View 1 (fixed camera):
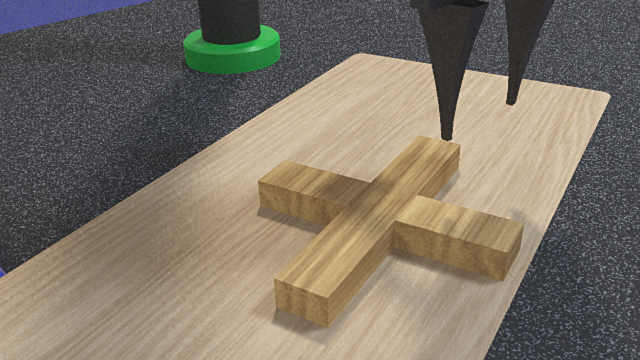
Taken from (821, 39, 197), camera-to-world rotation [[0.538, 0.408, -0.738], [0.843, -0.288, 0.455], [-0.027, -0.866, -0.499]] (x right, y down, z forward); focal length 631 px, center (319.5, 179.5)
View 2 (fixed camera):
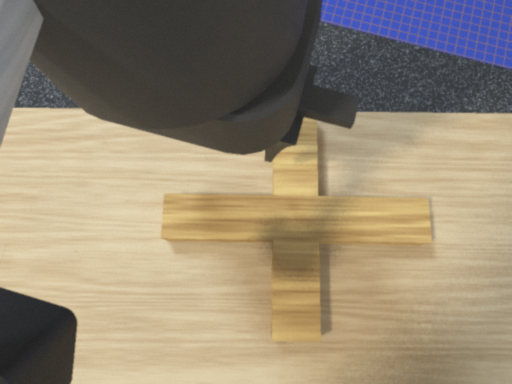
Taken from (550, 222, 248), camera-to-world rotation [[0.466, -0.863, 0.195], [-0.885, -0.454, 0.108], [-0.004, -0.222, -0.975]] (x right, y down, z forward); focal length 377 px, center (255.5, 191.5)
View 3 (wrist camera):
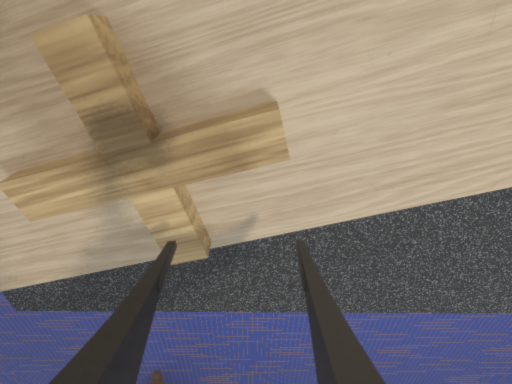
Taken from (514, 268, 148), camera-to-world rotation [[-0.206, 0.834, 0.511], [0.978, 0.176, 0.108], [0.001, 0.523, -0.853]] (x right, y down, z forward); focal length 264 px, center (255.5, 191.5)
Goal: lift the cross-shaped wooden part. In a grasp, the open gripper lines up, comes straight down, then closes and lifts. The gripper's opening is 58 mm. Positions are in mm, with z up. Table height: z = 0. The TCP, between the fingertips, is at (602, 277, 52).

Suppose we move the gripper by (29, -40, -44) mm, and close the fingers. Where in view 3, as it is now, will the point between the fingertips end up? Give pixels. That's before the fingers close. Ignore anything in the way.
(174, 220)

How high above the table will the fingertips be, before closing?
7 mm

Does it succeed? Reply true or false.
true
